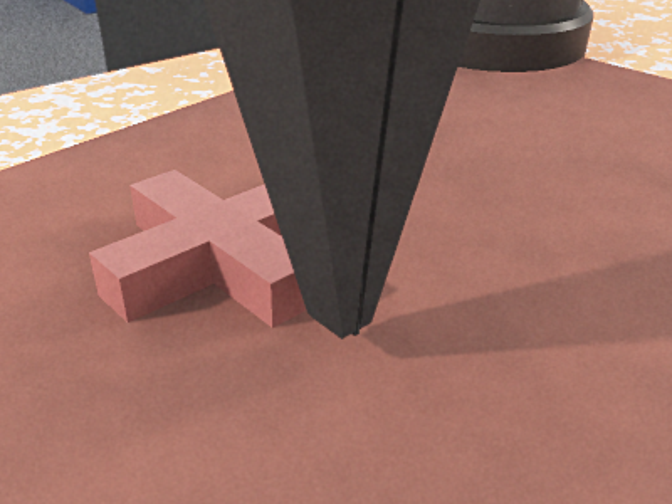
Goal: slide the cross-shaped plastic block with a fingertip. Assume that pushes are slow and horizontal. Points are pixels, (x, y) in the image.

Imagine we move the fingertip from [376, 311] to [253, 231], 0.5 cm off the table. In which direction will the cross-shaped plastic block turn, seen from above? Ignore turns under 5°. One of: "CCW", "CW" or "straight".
CCW
